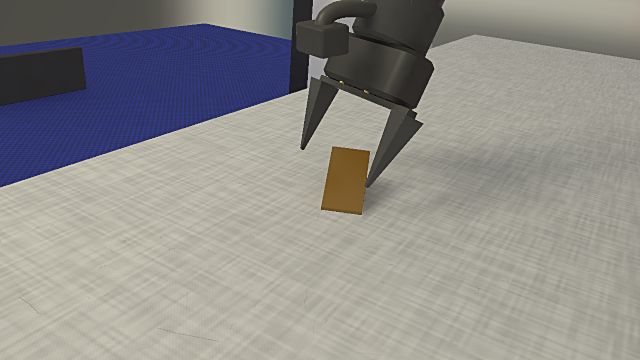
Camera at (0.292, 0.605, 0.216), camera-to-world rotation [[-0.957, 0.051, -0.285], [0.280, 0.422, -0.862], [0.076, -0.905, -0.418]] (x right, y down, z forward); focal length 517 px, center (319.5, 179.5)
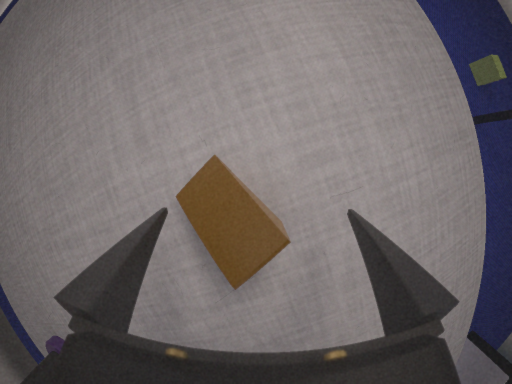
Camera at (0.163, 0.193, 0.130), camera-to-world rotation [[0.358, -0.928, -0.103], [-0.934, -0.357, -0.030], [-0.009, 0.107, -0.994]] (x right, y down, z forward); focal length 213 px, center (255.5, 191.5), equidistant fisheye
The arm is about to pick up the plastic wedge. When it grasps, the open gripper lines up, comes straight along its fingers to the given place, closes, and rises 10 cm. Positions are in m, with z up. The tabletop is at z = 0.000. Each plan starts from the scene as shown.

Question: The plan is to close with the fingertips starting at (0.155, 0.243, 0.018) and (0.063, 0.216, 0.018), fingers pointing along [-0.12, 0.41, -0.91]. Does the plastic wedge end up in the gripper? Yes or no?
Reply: No

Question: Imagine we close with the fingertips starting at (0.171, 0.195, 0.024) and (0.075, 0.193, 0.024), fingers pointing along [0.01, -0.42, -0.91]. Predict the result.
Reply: It slips out of the fingers as they lift.
